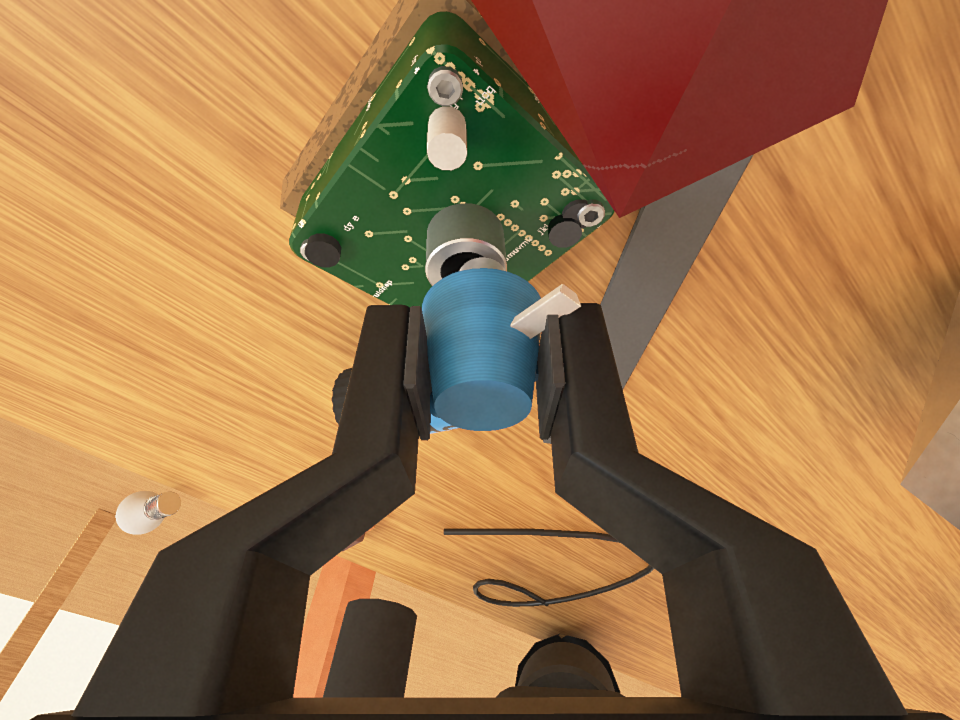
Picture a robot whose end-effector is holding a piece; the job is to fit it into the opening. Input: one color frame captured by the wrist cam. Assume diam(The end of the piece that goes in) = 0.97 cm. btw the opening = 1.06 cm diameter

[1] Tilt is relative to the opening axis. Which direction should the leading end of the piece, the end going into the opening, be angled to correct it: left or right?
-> left
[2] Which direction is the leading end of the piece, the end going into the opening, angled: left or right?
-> right
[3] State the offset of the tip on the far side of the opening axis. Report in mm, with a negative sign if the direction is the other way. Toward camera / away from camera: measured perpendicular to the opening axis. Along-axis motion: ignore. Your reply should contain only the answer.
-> -0.3
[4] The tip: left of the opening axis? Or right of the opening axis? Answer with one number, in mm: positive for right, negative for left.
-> 3.2
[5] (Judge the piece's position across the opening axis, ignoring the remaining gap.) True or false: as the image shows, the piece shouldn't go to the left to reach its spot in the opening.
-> False
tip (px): [482, 274]
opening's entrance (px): [466, 272]
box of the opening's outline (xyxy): [440, 251, 492, 290]
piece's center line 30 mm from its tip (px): [483, 402]
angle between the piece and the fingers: 6°
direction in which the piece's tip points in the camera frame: [0.00, -0.80, 0.60]
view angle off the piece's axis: 43°
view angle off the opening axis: 43°
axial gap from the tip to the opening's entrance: 1.3 mm
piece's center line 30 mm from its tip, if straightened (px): [489, 401]
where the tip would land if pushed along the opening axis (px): [482, 270]
